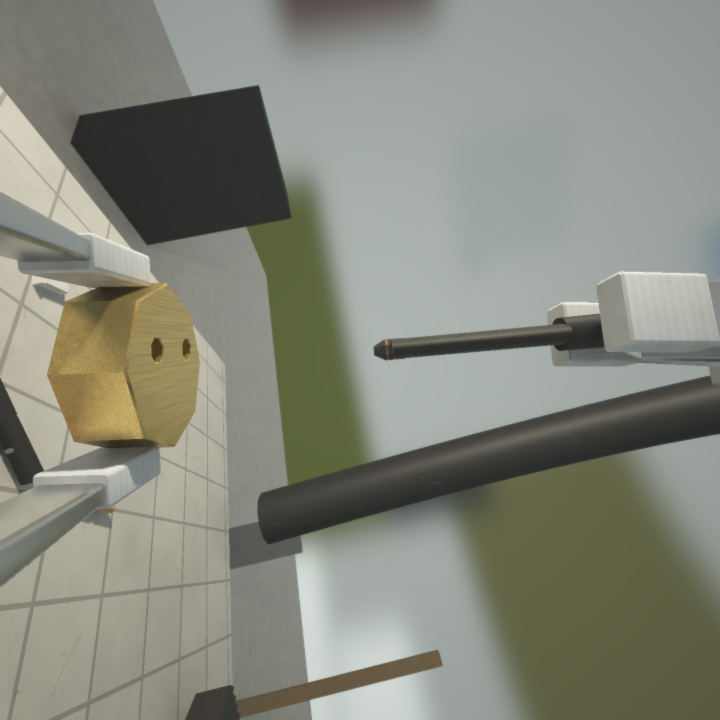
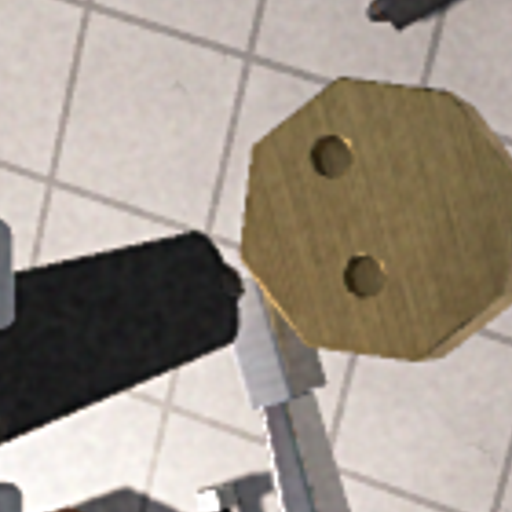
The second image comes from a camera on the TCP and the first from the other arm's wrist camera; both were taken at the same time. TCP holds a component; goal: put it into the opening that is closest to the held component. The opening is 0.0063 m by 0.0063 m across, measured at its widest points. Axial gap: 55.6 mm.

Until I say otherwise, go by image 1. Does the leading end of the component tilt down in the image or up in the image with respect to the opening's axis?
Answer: Down
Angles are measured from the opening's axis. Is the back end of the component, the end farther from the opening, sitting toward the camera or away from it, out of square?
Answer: Toward the camera
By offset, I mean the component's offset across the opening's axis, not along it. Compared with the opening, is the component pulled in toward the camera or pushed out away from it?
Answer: Pulled in
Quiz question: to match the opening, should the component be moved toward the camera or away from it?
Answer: Away from it
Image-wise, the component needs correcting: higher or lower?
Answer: Higher
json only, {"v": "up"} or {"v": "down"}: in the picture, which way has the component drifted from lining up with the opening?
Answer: {"v": "down"}
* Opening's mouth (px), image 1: (157,350)
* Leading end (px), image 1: (373,351)
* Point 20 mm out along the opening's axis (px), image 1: (237,348)
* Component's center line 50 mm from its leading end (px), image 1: (568,333)
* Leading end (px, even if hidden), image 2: (230,282)
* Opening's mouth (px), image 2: (364,276)
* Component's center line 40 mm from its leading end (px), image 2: (25,350)
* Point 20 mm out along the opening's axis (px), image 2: (319,273)
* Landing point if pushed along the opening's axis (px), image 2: (377,288)
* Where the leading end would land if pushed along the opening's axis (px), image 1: (153,357)
